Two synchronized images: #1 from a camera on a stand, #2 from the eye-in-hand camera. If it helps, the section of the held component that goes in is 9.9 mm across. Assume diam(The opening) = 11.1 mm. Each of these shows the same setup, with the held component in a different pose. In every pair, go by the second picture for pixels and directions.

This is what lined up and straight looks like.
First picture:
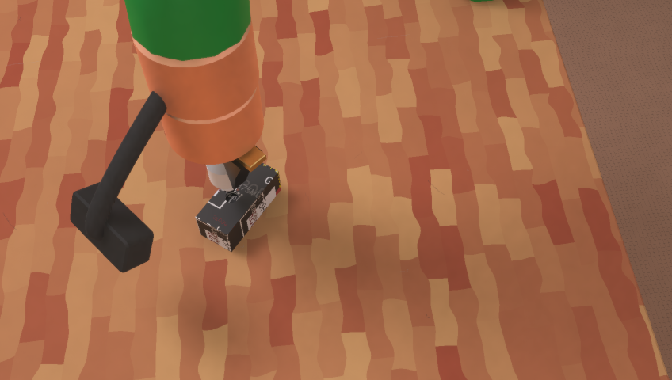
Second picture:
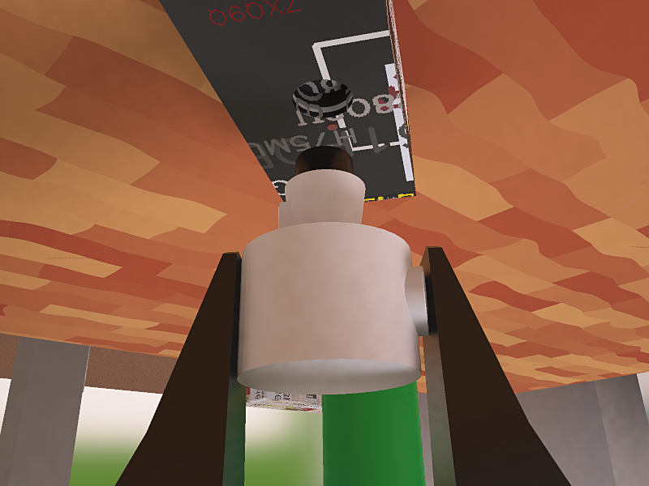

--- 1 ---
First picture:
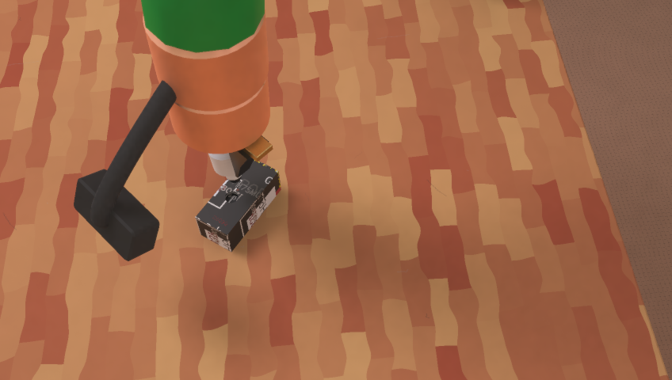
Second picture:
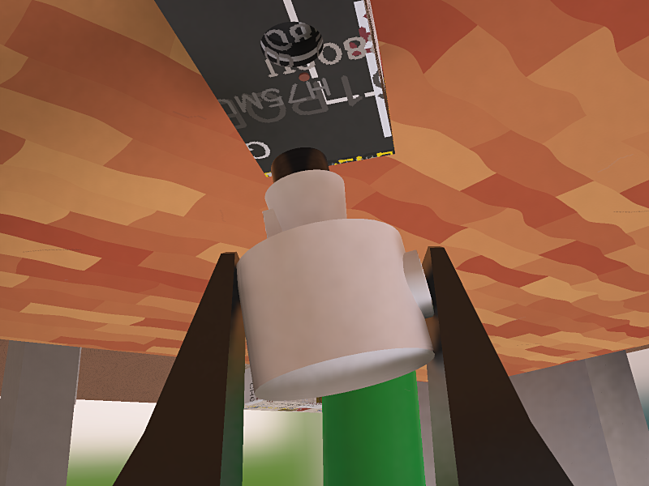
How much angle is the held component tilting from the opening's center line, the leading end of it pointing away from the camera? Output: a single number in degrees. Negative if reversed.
0
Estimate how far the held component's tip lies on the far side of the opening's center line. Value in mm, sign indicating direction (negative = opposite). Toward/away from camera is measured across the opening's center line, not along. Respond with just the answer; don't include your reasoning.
7.0
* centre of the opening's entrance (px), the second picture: [292, 45]

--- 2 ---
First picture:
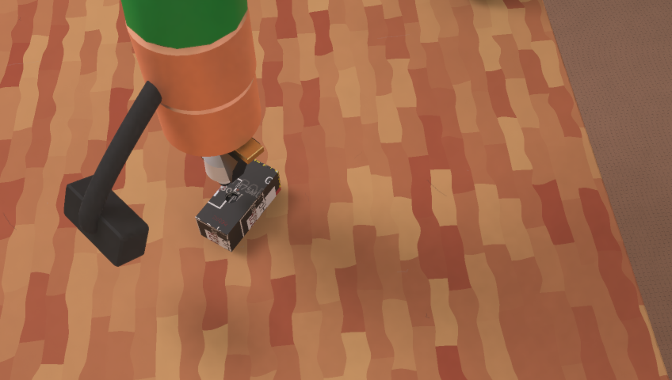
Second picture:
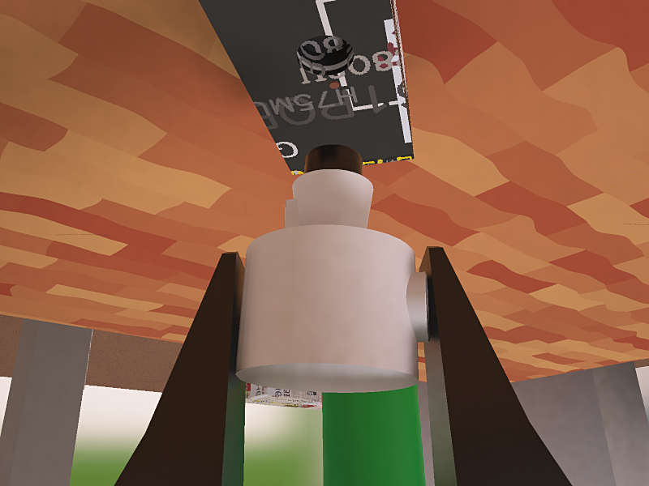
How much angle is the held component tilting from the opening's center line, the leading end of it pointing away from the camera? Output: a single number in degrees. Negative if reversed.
-2
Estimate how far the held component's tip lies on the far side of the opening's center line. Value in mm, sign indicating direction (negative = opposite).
-2.2
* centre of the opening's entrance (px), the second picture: [325, 56]
